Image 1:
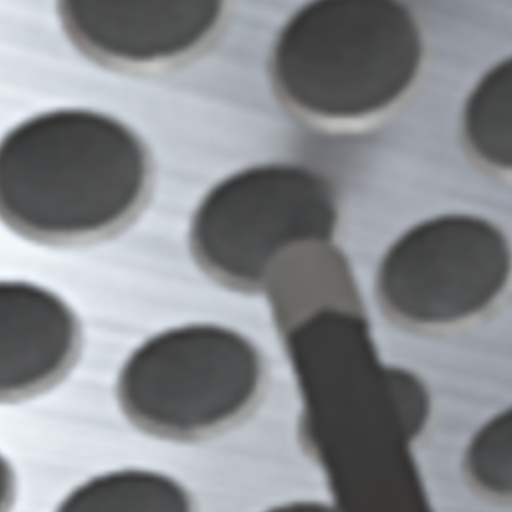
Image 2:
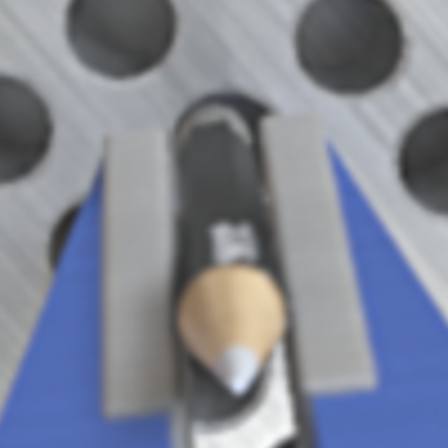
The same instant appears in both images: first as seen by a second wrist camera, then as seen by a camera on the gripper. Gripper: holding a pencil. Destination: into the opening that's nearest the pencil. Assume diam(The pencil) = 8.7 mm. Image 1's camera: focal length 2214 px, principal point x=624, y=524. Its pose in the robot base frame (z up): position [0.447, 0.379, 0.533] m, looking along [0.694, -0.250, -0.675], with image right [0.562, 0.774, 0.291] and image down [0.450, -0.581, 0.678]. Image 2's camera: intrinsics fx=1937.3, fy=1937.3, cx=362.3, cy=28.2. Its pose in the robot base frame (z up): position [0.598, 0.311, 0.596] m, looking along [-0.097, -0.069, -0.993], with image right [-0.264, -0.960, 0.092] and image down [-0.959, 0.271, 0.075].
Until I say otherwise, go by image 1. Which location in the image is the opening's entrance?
x=269, y=230
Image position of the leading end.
x=304, y=269
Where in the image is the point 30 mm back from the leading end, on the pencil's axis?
x=371, y=474
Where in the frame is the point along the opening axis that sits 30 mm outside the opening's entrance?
x=330, y=428
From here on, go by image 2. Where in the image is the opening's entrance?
x=227, y=147
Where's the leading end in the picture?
x=213, y=140
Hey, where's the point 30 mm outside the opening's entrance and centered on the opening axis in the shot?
x=233, y=184
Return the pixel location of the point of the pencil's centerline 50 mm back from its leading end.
x=220, y=209
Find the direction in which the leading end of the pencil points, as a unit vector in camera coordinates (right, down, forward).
[-0.09, -0.07, 0.99]
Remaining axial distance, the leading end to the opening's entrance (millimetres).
6 mm
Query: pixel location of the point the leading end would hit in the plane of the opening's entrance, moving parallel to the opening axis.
x=212, y=134
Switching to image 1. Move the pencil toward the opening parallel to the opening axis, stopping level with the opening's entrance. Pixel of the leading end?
x=293, y=233
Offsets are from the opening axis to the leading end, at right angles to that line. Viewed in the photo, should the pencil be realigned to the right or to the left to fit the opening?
Left
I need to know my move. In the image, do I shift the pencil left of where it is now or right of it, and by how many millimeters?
Left of it, 2 mm
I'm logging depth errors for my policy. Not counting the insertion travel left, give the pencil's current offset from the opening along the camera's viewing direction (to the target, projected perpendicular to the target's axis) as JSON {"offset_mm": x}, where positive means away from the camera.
{"offset_mm": 1}
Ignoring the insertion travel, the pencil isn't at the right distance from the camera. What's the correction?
Bring it closer to the camera.
